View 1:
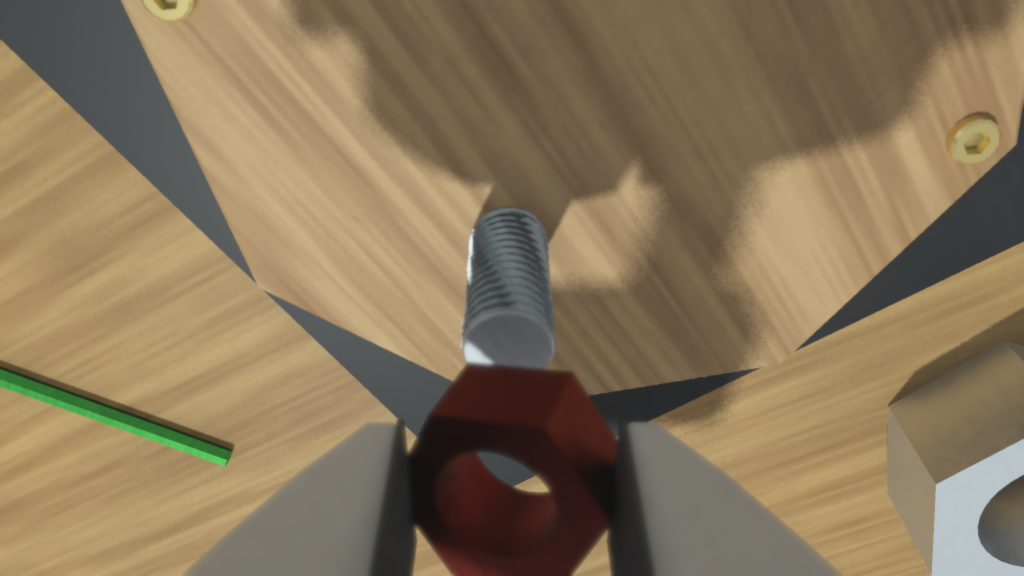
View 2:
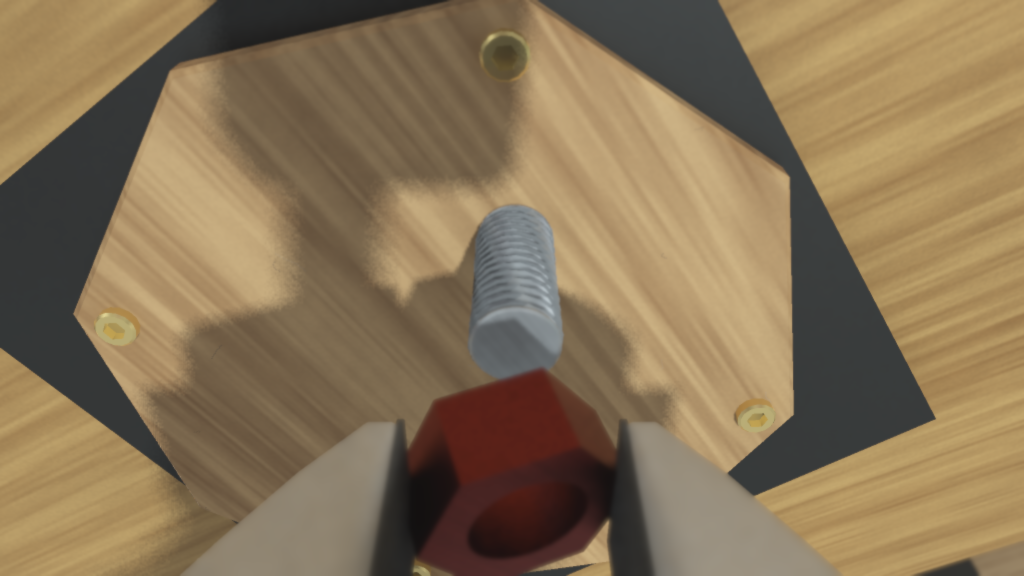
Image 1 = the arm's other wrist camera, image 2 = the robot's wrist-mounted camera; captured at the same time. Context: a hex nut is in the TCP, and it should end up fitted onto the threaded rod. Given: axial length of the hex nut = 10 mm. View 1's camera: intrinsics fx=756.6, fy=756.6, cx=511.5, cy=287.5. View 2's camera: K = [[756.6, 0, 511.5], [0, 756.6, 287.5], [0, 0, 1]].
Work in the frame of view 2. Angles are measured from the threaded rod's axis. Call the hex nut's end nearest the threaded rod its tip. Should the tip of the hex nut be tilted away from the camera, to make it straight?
Yes
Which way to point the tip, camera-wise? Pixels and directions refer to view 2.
Away from the camera.
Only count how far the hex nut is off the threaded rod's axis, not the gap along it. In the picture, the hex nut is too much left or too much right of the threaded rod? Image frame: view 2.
Too much left
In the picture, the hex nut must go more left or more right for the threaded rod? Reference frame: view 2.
More right
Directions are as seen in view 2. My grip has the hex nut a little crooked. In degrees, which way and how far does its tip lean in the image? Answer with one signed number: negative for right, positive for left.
18°
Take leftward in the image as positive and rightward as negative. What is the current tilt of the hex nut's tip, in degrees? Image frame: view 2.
18°
